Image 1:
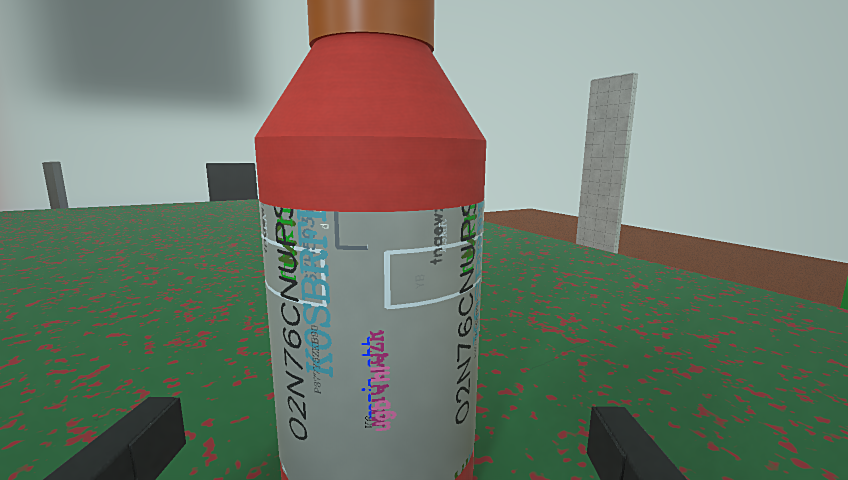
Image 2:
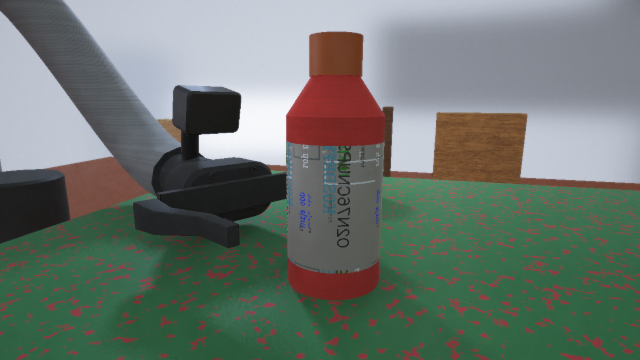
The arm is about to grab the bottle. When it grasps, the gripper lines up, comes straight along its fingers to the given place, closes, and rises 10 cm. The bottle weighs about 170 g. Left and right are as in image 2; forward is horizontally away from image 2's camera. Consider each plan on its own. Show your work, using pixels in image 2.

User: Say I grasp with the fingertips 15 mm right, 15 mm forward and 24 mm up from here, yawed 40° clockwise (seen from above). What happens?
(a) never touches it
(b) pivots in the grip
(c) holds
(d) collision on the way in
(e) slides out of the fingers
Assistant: Open fingertips: (257, 174) and (397, 172)
Their height above the table: 57 mm
Way in: the body of the gripper hits the cylinder at (336, 160).
Answer: d

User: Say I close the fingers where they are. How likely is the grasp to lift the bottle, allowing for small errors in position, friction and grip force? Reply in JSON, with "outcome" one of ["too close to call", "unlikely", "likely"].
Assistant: Open fingertips: (239, 234) and (351, 203)
Their height above the table: 33 mm
Way in: clear.
The fingers overlap it by 5 mm from their tips.
They only catch its edge, so the first finger pushes it aside.
Answer: {"outcome": "unlikely"}

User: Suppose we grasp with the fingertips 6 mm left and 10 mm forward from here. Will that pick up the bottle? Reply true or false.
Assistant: Open fingertips: (233, 227) and (342, 198)
Their height above the table: 33 mm
Way in: clear.
Between the pads: nothing. They close 7 mm short of it.
Answer: false
